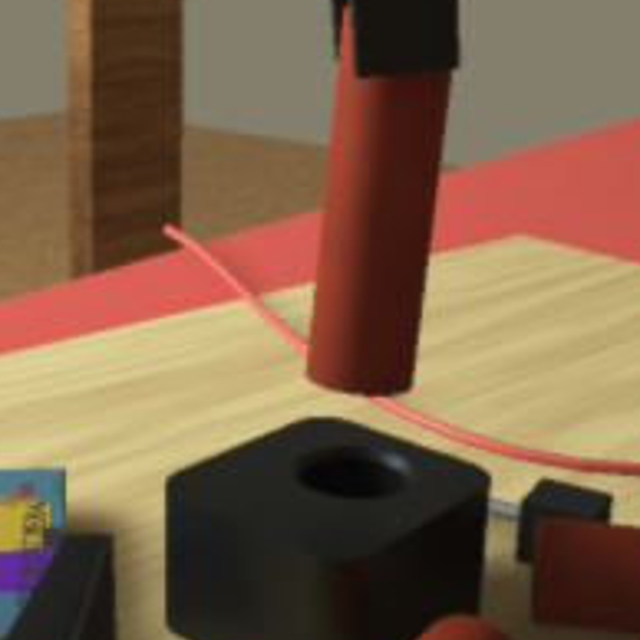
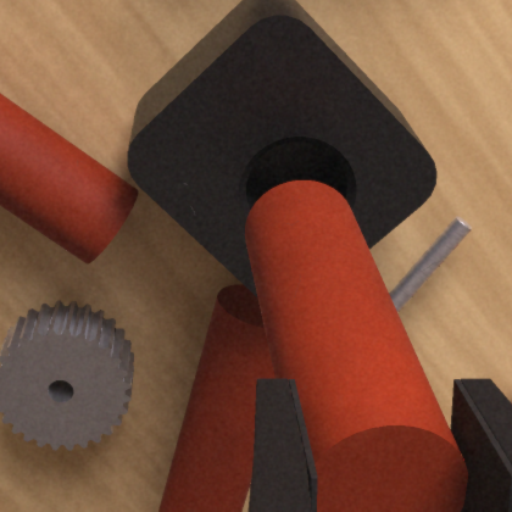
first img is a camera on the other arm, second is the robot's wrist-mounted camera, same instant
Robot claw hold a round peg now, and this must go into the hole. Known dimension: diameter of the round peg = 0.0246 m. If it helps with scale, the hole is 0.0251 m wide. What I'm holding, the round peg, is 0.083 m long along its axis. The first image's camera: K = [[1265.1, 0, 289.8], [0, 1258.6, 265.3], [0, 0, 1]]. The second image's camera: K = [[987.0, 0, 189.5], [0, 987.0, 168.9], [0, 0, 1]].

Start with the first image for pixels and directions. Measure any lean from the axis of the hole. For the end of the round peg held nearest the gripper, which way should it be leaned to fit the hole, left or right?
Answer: left
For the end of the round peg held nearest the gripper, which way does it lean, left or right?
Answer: right
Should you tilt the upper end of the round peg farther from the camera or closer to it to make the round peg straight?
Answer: closer
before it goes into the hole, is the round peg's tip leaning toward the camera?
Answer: yes
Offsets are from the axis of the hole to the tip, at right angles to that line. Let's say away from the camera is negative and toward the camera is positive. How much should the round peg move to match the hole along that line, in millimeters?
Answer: -2 mm
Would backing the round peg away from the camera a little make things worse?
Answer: No
